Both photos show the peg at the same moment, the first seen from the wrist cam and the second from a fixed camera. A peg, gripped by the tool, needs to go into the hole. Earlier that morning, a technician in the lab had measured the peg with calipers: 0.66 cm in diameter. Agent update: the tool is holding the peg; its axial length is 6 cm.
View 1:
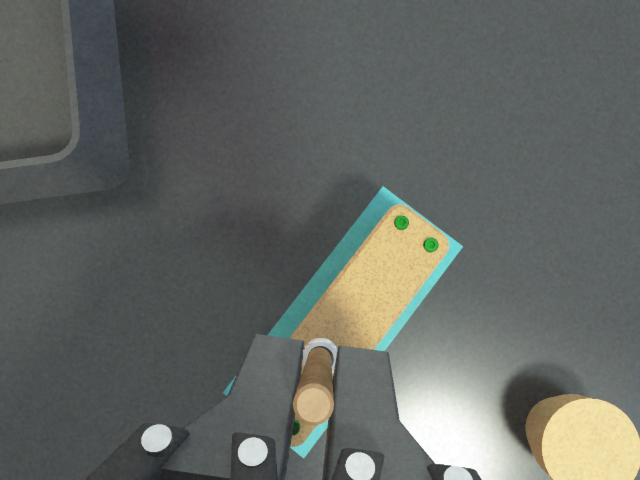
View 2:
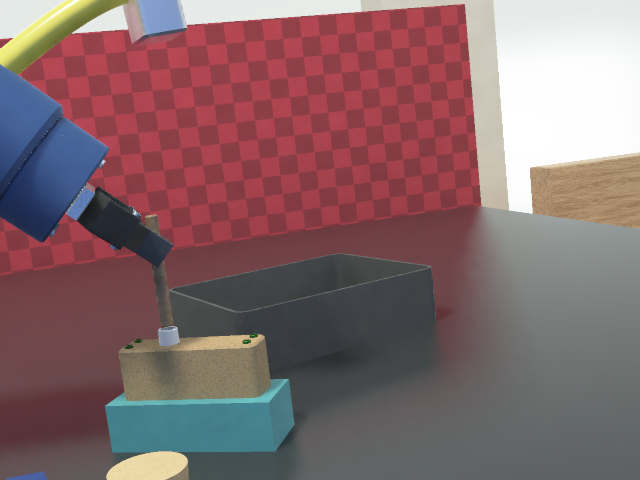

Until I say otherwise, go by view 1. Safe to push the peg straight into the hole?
Yes. It's lined up and straight, so guide it straight in.
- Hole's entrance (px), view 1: (320, 359)
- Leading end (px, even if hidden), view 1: (319, 359)
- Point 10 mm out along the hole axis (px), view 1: (320, 364)
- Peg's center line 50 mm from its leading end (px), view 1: (314, 393)
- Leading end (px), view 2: (167, 325)
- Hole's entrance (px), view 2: (167, 328)
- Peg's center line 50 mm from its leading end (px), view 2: (153, 233)
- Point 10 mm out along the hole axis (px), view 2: (164, 310)
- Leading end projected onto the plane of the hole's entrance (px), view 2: (167, 328)
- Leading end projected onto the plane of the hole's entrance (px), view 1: (319, 358)
